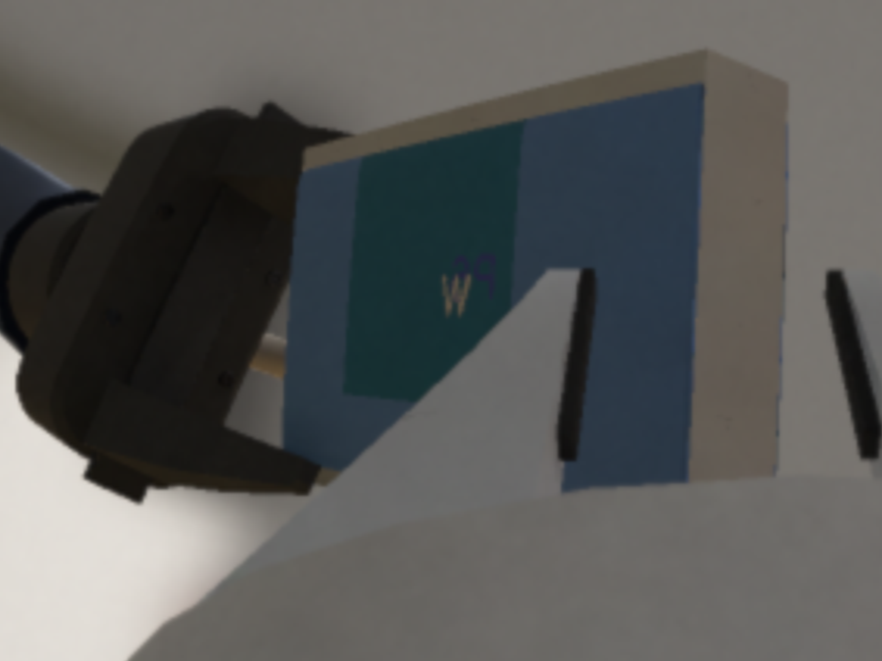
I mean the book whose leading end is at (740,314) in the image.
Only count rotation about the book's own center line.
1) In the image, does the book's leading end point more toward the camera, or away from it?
Toward

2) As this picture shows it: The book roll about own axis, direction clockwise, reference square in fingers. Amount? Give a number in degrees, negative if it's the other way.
-22.3
